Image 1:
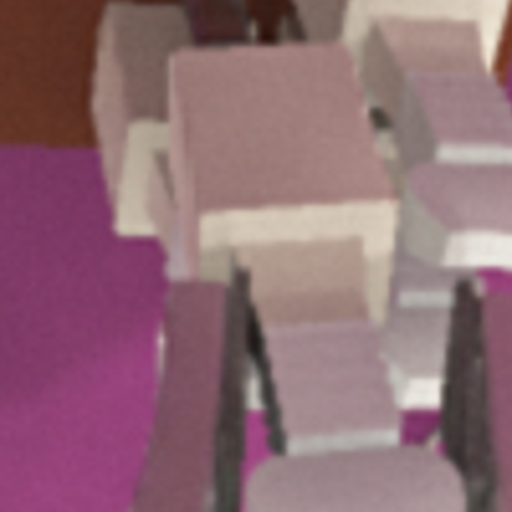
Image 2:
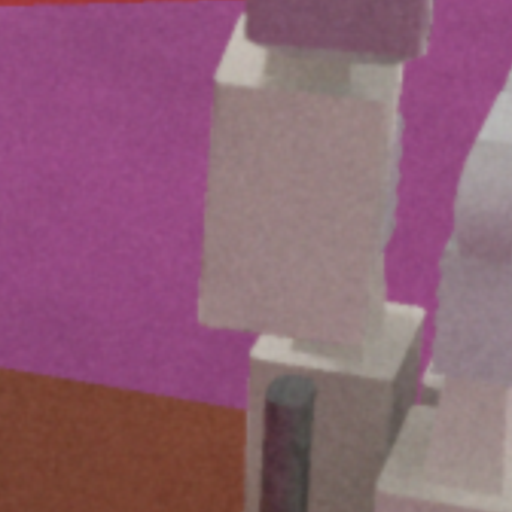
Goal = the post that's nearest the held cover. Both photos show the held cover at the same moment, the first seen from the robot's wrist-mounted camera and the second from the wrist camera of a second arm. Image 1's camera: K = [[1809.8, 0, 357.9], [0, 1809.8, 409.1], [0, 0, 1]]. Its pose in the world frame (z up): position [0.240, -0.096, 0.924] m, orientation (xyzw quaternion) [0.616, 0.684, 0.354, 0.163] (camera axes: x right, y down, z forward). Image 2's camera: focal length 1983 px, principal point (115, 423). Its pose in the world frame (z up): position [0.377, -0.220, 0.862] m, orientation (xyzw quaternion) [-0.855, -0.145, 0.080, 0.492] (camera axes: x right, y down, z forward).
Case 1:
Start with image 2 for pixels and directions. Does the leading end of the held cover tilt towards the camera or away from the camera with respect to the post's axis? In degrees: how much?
Away, 2°
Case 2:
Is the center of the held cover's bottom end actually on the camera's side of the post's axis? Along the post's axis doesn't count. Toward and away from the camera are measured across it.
No
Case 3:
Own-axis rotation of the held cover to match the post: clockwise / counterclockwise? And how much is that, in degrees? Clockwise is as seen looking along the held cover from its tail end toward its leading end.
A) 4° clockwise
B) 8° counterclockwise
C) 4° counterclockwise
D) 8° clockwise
D
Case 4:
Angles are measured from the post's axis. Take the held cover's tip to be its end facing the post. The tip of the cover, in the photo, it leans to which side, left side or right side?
left
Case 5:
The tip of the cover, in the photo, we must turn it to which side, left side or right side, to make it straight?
right
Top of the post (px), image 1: (229, 60)
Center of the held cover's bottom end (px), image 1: (257, 109)
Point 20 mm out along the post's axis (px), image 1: (264, 177)
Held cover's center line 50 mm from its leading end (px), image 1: (346, 489)
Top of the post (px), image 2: (290, 390)
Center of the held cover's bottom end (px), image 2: (290, 293)
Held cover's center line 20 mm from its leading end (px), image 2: (309, 98)
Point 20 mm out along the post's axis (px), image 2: (301, 200)
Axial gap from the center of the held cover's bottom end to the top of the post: 9.8 mm
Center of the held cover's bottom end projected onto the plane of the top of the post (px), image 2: (285, 383)
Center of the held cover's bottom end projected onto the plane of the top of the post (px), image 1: (240, 54)
